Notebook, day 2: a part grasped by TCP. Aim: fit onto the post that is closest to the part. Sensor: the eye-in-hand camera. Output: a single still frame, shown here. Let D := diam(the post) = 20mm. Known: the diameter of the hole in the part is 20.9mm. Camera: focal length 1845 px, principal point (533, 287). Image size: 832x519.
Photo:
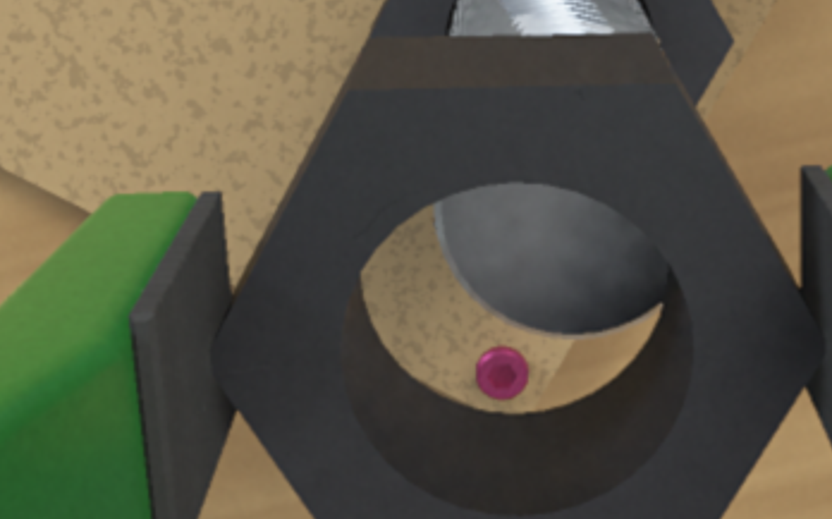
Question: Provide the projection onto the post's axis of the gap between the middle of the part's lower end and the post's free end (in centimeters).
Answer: 0.11

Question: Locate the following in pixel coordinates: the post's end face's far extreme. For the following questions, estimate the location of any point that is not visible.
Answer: (586, 334)

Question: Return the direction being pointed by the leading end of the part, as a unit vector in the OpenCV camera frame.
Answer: [-0.02, -0.30, 0.95]

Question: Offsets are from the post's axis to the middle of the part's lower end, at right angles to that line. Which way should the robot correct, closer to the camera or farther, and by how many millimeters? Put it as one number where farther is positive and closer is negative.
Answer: -3.5 mm

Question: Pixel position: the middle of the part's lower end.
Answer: (514, 269)

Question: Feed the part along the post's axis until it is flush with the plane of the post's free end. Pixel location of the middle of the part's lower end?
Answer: (514, 264)

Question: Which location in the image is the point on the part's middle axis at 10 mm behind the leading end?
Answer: (516, 316)

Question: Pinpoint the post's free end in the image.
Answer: (575, 208)

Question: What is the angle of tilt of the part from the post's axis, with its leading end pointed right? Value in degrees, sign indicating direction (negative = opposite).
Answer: 0

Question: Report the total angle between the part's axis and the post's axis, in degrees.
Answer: 0
